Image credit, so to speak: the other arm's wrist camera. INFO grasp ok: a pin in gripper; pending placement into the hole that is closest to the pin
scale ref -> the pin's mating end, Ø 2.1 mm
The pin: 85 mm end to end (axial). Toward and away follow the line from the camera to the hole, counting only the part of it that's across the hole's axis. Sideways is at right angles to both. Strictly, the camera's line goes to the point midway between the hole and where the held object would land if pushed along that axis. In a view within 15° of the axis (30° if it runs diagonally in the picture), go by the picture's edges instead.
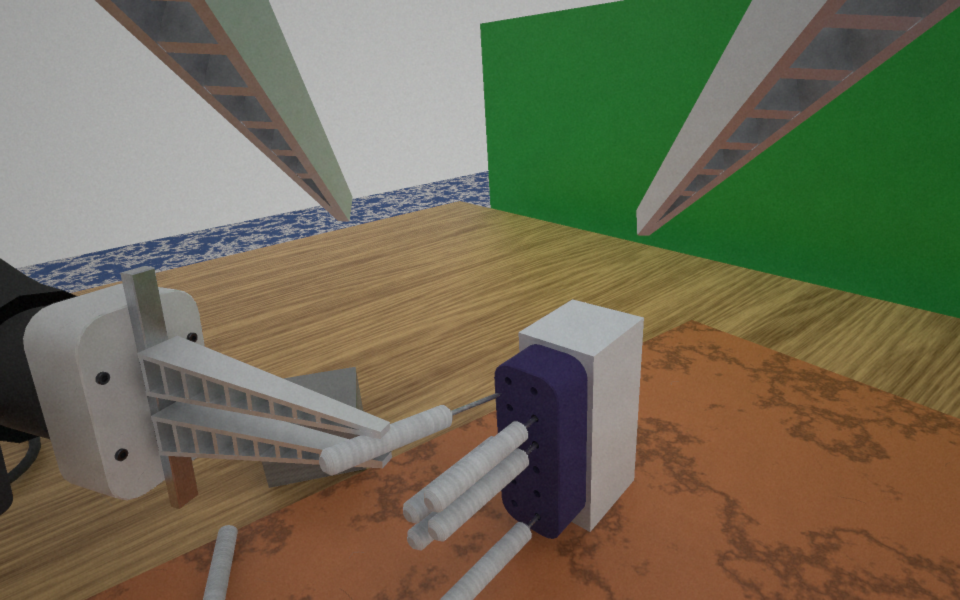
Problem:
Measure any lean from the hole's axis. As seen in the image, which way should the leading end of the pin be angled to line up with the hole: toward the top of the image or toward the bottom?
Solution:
top

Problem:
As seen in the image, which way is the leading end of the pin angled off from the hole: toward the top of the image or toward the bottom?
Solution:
bottom

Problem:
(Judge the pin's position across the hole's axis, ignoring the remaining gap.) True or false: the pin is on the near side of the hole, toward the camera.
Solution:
False

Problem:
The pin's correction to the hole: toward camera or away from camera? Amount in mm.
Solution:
Toward camera, 2.5 mm.

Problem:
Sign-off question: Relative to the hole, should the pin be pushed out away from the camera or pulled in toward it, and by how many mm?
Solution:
In toward the camera, 2.5 mm

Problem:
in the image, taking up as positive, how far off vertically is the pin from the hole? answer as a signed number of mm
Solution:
-2.7 mm
